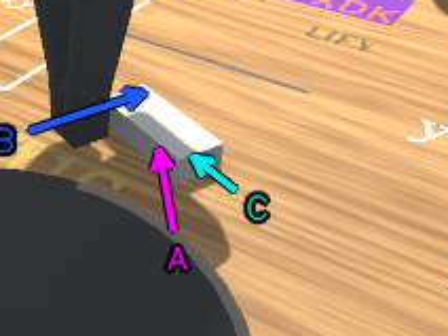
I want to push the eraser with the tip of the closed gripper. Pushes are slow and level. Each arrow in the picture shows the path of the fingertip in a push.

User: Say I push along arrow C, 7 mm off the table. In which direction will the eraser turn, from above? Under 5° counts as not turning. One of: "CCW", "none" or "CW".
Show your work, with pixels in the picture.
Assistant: The push goes from [234, 189] to [193, 157].
In the picture, it goes mostly left.
The center of mass is at [159, 131].
The push's line passes through the center of mass.
Pushing left, through the center of mass, slides it with almost no turn.
Answer: none
